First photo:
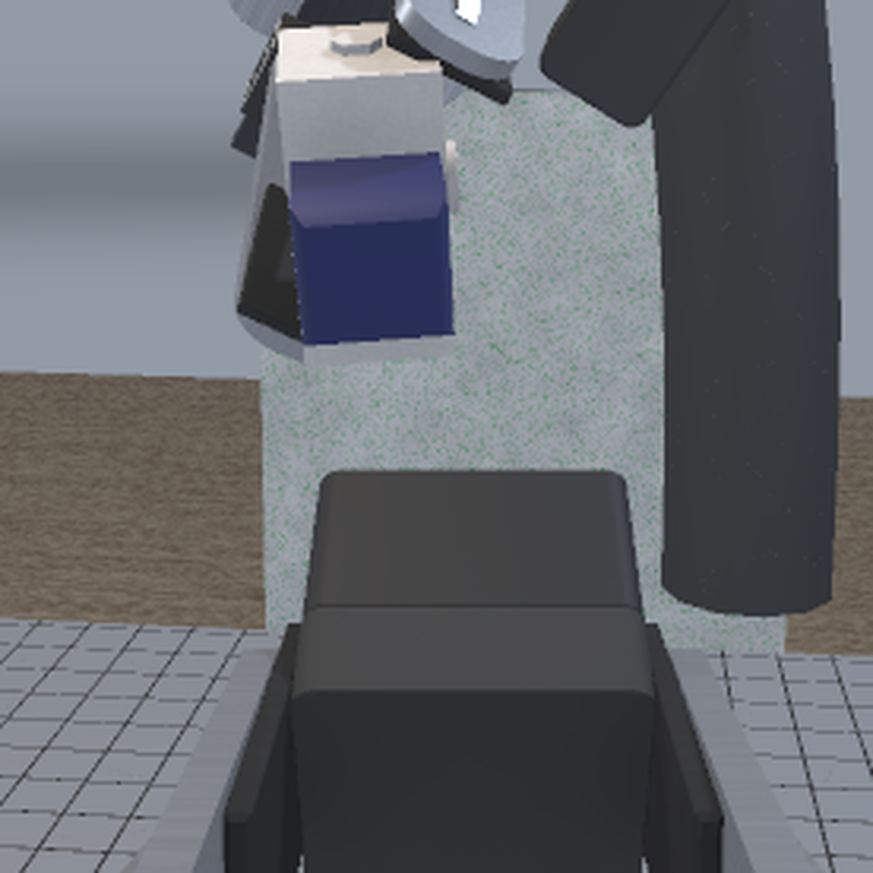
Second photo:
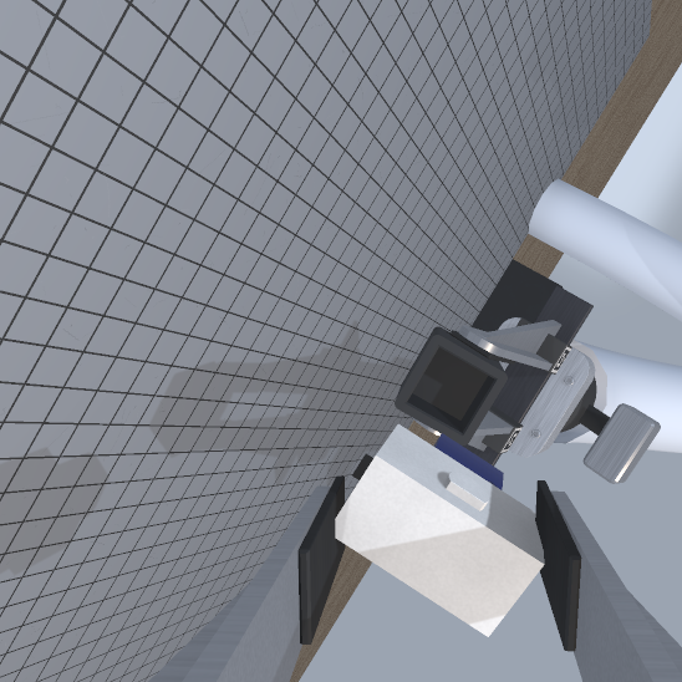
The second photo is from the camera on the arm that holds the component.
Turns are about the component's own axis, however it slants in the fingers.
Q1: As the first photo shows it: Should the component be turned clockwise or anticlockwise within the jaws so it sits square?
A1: Clockwise
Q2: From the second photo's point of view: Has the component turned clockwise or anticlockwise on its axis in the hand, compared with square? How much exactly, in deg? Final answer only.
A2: Clockwise, 31°
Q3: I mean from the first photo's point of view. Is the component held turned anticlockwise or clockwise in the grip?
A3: Anticlockwise
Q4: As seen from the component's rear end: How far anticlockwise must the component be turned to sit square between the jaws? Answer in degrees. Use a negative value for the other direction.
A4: 31
